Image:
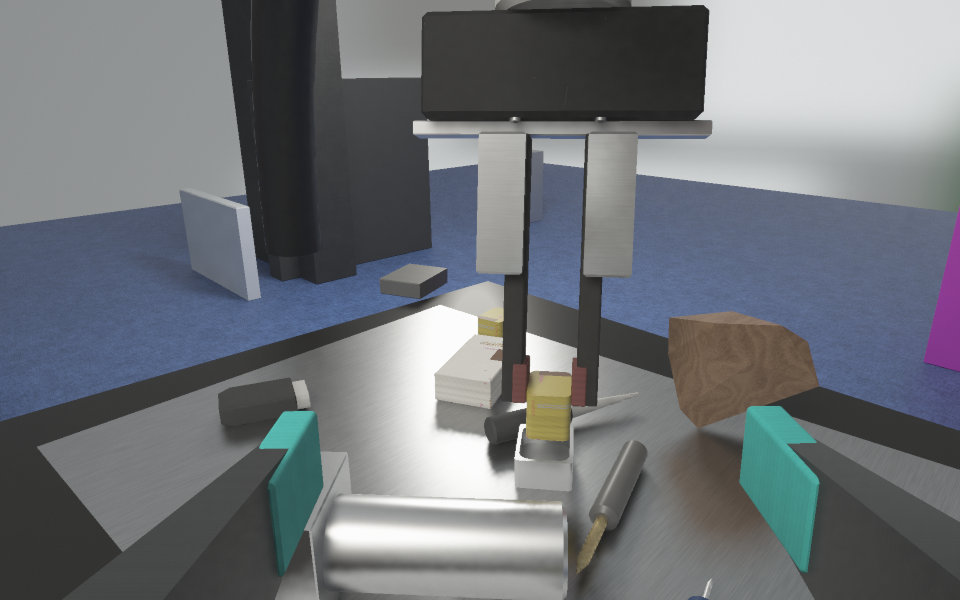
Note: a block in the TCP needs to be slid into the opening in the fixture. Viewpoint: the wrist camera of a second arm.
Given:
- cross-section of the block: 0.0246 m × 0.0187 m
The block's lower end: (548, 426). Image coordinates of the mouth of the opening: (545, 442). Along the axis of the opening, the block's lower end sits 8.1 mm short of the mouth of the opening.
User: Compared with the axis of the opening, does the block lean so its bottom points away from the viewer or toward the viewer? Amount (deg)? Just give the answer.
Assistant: Toward, 1°
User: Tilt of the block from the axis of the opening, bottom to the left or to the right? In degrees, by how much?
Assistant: 0°
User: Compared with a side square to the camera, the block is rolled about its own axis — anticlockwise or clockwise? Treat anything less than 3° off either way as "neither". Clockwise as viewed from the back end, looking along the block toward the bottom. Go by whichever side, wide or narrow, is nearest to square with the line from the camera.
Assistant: neither
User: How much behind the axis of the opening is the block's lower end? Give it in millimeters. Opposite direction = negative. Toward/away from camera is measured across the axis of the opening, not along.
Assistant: +1
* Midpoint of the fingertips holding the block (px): (549, 398)
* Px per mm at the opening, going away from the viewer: 1.2
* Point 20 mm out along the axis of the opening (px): (546, 402)
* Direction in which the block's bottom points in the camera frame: [0.01, 0.95, 0.32]
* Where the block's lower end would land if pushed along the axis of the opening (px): (548, 441)
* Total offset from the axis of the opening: 1 mm
